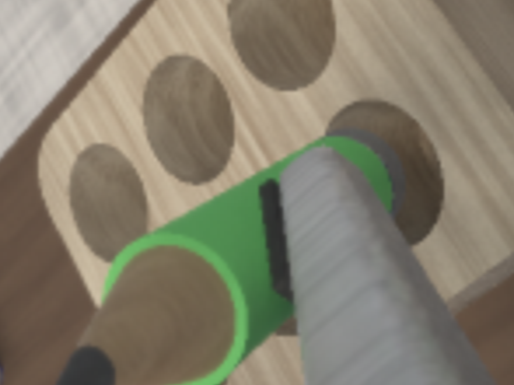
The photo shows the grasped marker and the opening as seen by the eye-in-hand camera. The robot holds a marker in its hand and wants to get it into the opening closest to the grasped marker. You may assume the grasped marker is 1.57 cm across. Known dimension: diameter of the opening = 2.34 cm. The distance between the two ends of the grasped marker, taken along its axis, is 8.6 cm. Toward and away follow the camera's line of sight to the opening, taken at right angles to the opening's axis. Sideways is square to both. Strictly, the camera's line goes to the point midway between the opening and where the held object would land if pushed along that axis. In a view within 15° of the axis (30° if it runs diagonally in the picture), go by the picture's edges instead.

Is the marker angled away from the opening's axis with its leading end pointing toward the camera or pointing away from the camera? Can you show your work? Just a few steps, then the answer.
If it were straight, the marker would be seen about 40° from end-on
It's seen about 20° from end-on
Its back end leans 40 - 20 = 20° toward the camera, so its leading end points away from the camera
Answer: Away
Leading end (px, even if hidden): (355, 179)
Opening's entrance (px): (379, 174)
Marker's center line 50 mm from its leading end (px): (228, 272)
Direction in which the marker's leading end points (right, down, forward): [0.38, -0.01, 0.93]
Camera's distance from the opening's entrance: 18.6 cm
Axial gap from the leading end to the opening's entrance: 7.3 mm
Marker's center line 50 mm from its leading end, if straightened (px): (99, 272)
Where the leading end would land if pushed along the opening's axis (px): (384, 169)
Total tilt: 21°
